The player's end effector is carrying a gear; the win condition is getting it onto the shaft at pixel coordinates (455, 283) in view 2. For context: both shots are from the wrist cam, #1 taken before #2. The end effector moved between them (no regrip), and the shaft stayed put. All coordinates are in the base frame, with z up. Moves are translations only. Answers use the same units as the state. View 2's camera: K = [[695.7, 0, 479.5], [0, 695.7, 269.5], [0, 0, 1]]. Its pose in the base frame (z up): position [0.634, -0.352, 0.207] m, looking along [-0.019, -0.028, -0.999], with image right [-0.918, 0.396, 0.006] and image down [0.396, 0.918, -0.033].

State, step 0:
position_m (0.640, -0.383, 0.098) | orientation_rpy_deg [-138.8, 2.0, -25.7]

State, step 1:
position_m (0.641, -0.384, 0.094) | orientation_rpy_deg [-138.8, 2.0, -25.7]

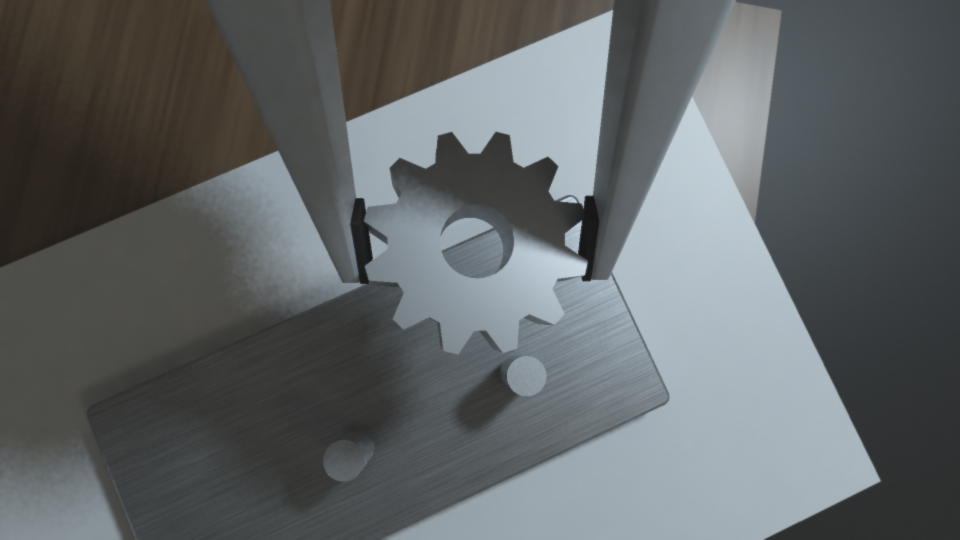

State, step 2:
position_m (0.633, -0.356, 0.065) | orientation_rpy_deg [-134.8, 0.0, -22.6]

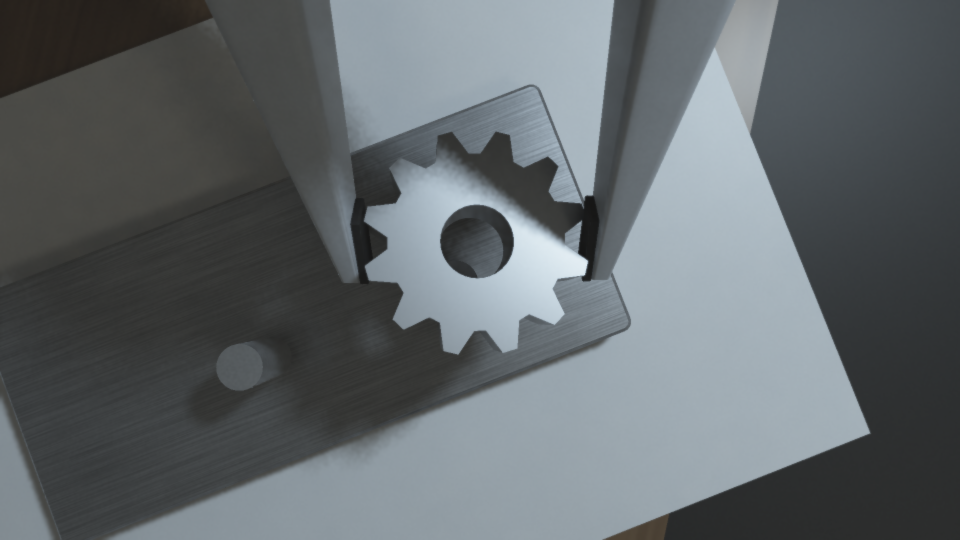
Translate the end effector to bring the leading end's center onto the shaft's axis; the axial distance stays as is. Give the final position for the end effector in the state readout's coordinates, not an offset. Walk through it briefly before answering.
Now at (0.633, -0.356, 0.065)
Move by (0.006, 0.005, 0.000)
x: 0.633 + 0.006 = 0.639
y: -0.356 + 0.005 = -0.351
z: 0.065 + 0.000 = 0.065
Answer: (0.639, -0.351, 0.065)
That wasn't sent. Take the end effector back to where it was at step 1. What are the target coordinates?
(0.641, -0.384, 0.094)
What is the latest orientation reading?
[-134.8, 0.0, -22.6]
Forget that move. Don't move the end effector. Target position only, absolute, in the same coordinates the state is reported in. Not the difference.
(0.633, -0.356, 0.065)
